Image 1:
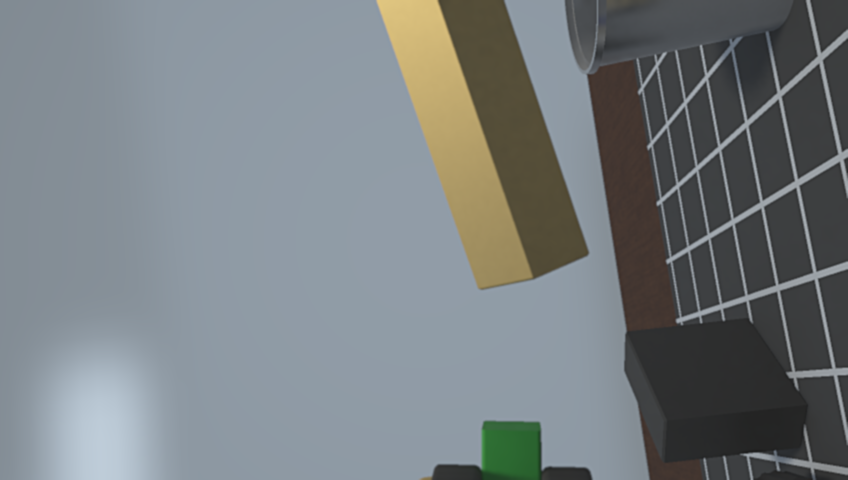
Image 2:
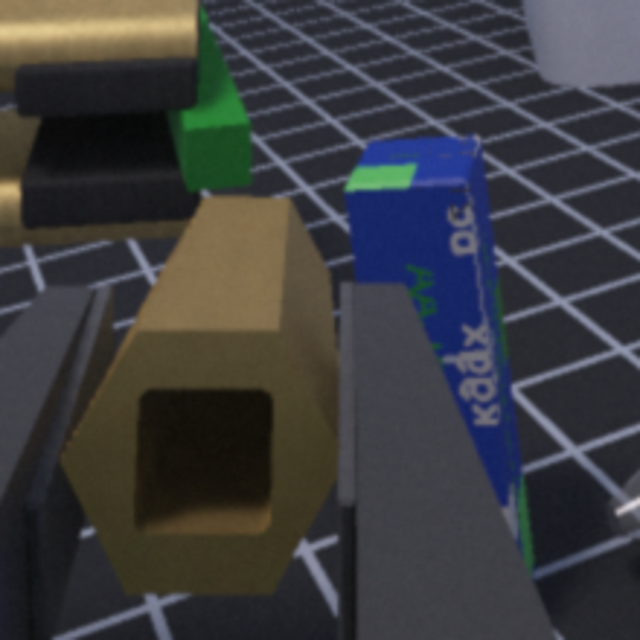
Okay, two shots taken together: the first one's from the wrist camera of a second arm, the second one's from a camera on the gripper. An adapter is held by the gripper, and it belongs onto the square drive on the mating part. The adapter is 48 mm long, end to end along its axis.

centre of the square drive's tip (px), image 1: (511, 425)
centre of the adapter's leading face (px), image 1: (534, 267)
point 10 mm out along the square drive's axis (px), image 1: (511, 333)
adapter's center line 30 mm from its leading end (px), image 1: (443, 3)
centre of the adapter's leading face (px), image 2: (245, 272)
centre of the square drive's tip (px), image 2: (219, 157)
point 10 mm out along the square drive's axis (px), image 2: (235, 204)
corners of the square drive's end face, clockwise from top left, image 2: (185, 129), (251, 122), (252, 184), (186, 192)
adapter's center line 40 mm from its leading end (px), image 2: (214, 411)
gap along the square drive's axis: 17.2 mm
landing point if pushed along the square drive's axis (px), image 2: (216, 182)
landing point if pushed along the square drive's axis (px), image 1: (535, 426)
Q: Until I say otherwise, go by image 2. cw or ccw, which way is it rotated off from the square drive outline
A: cw
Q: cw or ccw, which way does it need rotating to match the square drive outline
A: ccw
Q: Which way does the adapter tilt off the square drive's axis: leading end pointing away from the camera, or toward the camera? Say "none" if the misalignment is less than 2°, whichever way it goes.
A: away
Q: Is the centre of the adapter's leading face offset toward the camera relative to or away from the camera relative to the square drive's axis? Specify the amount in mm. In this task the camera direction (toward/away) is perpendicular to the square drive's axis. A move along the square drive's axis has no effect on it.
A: away, 2.4 mm
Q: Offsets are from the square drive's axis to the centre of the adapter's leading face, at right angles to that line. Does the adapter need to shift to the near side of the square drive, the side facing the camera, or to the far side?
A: near
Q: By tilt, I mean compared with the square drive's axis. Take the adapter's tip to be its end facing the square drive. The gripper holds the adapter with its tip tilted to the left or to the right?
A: The tip is tilted to the right.
